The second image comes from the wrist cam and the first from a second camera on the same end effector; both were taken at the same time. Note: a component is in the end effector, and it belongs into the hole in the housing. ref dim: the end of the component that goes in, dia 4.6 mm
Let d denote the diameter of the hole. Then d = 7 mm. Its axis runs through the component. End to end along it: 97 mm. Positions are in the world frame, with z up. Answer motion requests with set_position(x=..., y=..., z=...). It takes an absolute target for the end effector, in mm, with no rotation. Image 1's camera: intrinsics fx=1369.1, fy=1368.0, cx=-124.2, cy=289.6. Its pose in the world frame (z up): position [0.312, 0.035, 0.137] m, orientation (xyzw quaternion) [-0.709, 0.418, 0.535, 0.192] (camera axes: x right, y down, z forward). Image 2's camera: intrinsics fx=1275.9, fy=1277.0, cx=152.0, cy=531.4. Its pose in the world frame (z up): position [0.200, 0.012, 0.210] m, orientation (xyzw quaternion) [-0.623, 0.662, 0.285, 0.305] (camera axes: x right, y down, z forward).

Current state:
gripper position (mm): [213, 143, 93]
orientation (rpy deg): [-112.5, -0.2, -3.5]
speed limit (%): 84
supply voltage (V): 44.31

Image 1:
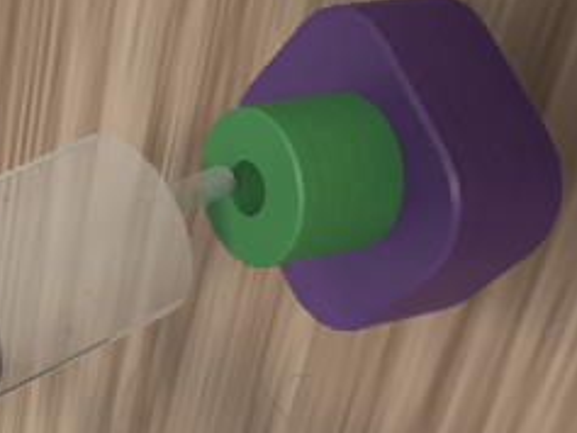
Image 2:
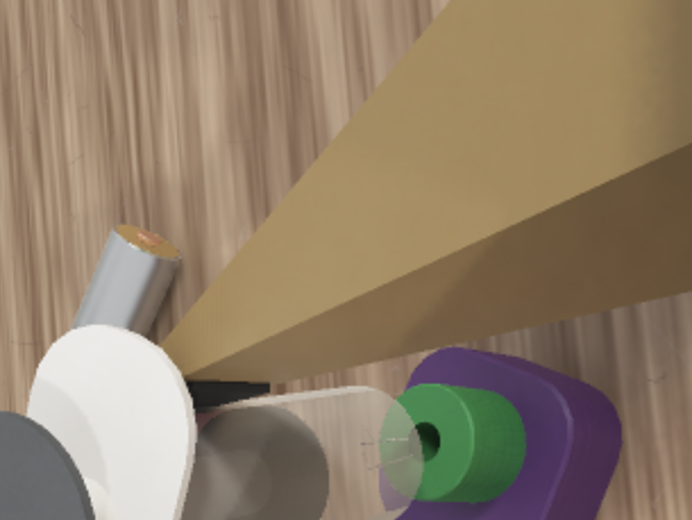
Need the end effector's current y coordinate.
143

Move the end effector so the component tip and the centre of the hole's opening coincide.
set_position(x=214, y=139, z=92)
